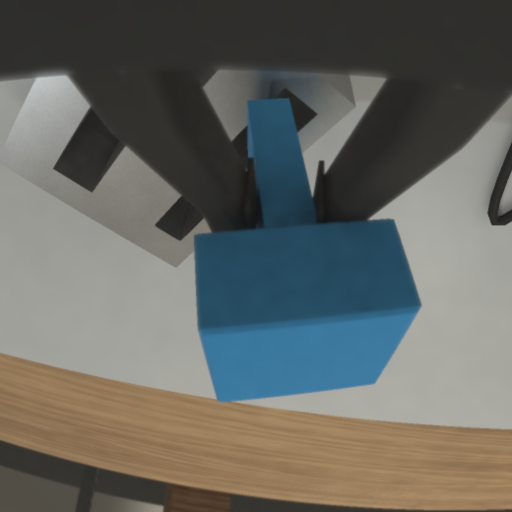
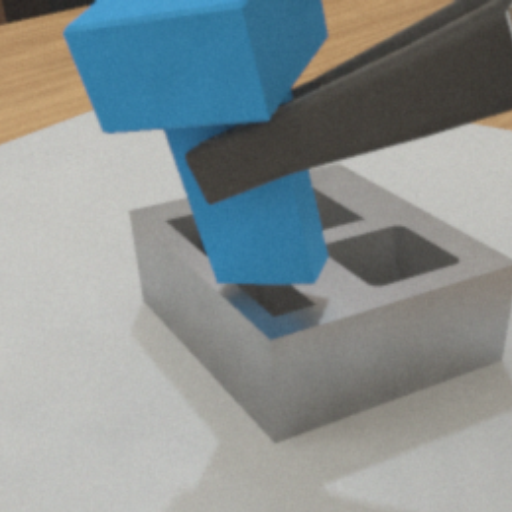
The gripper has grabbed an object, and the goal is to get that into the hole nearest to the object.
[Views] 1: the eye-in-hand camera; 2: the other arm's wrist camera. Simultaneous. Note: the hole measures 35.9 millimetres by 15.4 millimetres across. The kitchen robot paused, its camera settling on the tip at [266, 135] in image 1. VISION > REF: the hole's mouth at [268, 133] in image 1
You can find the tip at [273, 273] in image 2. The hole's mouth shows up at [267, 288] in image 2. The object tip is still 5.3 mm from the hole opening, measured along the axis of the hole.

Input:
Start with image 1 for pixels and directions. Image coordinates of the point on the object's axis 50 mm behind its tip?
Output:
[286, 252]
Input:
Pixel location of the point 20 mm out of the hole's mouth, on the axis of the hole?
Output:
[264, 164]
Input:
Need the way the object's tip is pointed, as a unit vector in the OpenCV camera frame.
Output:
[-0.13, -0.82, 0.55]
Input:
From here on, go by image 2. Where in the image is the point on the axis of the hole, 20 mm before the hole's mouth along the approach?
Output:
[265, 228]
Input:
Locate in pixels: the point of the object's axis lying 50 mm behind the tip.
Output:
[228, 118]
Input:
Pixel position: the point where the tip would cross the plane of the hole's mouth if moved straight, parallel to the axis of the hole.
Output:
[273, 288]
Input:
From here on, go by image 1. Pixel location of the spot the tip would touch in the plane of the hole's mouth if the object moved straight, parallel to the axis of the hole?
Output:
[267, 128]
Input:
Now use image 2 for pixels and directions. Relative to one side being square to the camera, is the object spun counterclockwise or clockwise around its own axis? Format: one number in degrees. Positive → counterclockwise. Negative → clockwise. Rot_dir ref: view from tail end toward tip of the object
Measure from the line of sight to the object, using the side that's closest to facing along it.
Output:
-29.0
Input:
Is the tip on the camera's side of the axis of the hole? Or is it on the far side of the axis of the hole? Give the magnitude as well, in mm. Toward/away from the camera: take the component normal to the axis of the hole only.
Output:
Camera's side, 0.6 mm
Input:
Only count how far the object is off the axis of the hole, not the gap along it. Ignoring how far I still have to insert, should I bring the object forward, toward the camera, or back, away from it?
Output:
I should bring it back.
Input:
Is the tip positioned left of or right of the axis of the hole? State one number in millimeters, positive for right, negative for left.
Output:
1.9
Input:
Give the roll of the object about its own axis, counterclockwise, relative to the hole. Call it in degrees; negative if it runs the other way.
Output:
40.0
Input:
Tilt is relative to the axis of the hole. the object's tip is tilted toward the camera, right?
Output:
no
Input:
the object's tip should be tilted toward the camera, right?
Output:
yes
